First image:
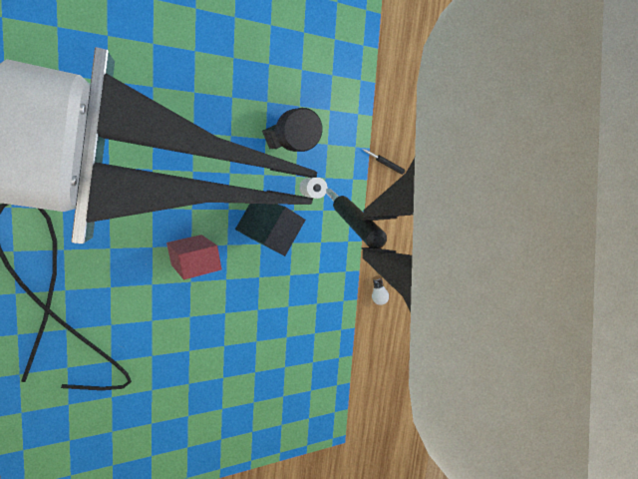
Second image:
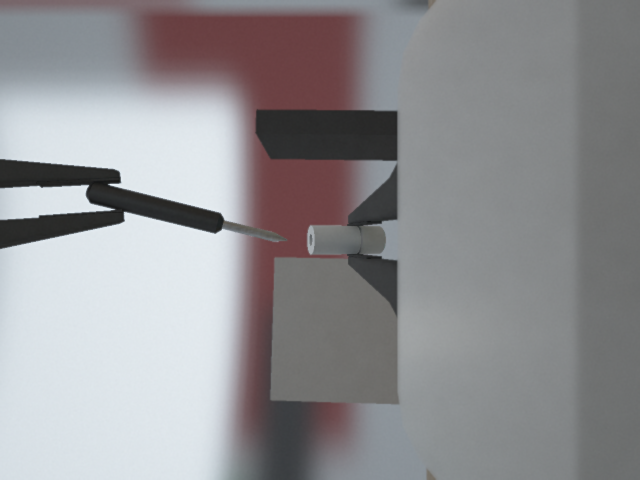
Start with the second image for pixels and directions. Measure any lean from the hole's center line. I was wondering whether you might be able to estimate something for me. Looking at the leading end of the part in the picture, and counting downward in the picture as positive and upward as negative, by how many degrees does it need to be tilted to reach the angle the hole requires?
-13.8°
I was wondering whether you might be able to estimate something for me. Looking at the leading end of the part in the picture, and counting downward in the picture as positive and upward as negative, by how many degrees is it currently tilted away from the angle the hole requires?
+13.8°
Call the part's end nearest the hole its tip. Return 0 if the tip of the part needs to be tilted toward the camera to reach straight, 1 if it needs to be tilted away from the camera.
1
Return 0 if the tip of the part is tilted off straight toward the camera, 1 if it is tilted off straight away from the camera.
0
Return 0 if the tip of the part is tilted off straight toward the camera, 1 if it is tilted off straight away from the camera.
0
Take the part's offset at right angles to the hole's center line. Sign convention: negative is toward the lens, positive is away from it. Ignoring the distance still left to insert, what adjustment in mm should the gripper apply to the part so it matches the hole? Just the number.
-3.4
